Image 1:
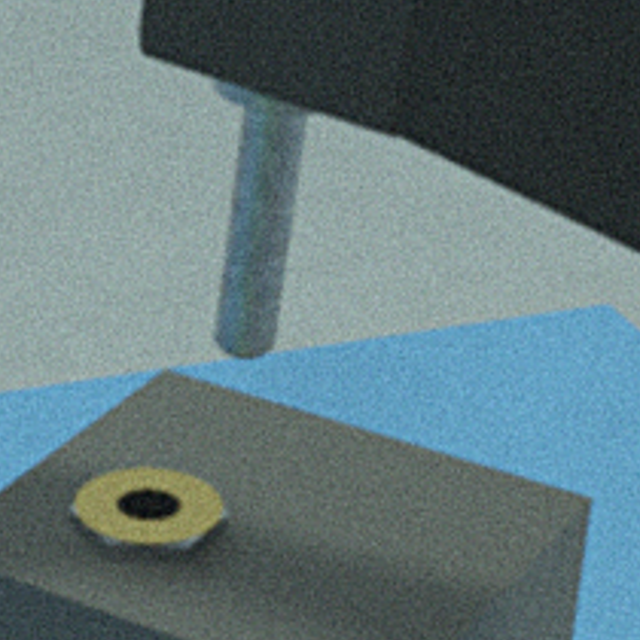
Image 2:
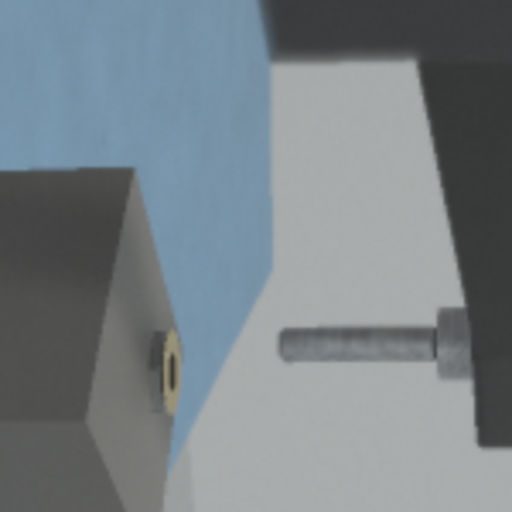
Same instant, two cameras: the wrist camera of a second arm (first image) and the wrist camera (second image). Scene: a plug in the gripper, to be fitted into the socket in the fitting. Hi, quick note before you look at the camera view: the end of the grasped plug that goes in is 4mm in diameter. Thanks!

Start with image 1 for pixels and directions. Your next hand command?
Swing the plug's rear end 4 degrees to the left, pivoting on its leading end. Shift the plug 6 mm to the left and 3 mm away from the viewer. Then slide it straight in.
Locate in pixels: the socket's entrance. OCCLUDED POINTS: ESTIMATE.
(148,505)
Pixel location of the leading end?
(242,349)
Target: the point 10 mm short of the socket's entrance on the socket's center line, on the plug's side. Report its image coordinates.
(153,375)
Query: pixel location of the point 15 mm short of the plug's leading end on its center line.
(272,134)
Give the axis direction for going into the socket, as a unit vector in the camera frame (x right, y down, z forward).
[-0.01, 0.86, 0.52]
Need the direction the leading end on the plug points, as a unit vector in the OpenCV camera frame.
[-0.08, 0.84, 0.53]
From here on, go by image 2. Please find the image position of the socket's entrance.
(172,372)
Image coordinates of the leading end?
(279,345)
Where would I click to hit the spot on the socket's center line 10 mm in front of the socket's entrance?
(255,372)
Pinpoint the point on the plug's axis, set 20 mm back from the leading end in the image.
(457,343)
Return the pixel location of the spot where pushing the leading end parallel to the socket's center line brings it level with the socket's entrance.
(162,345)
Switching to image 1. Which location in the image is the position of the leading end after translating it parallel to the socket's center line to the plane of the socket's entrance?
(232,529)
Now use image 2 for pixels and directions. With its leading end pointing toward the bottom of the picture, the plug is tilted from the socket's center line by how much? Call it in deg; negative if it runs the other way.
1
